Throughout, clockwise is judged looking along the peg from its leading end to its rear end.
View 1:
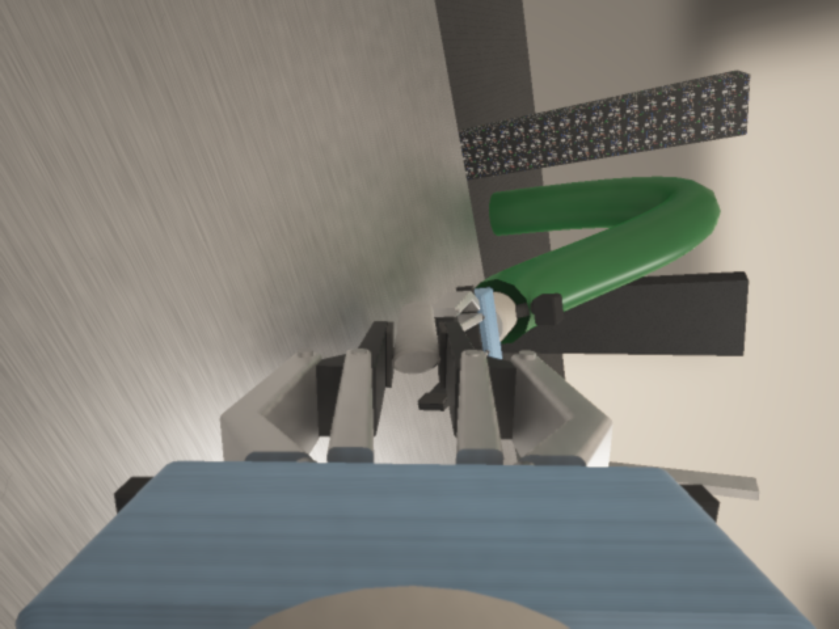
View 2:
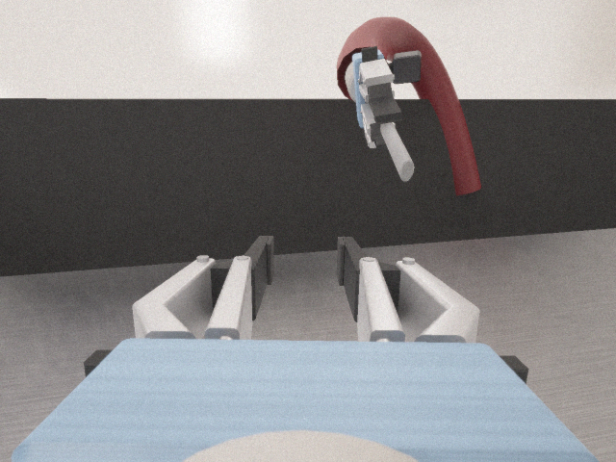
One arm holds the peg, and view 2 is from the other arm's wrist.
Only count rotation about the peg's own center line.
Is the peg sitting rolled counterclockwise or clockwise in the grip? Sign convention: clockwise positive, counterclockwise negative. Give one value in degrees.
+8
